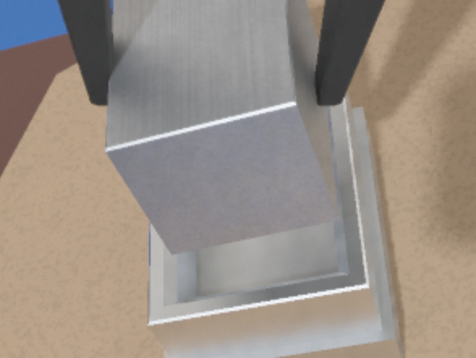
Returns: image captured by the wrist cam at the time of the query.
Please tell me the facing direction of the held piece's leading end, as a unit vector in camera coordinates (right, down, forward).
[0.34, 0.51, 0.79]
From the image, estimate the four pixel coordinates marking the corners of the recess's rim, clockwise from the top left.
(173, 121), (317, 88), (336, 266), (173, 295)
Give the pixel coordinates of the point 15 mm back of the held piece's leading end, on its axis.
(220, 81)
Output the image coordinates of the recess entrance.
(248, 187)
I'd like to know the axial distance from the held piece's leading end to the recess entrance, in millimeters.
14.6
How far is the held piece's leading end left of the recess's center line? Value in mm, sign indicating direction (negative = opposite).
-2.9
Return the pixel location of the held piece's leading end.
(248, 143)
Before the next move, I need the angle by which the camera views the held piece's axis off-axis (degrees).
43
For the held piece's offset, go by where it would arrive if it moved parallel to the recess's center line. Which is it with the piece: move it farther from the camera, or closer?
Move it farther from the camera, 3.8 mm.
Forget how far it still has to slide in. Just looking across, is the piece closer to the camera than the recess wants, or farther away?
closer
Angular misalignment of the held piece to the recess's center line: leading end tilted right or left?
right
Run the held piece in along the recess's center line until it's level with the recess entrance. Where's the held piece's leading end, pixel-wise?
(269, 196)
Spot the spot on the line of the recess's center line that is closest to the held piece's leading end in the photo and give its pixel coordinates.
(225, 135)
